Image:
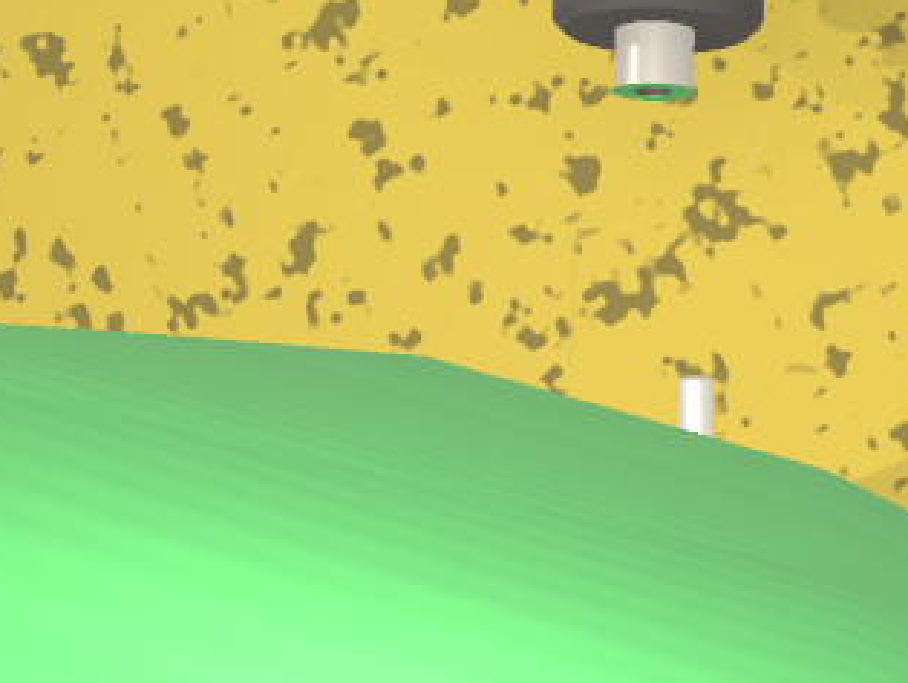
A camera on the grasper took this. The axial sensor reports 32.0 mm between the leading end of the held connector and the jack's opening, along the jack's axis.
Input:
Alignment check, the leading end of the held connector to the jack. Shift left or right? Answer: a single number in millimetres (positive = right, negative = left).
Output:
-5.5
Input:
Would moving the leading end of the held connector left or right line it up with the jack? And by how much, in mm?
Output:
left, 5.5 mm
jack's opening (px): (653, 91)
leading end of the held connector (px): (696, 376)
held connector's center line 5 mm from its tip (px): (696, 421)
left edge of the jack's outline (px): (633, 91)
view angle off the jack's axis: 78°
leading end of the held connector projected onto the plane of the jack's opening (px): (702, 90)
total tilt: 2°
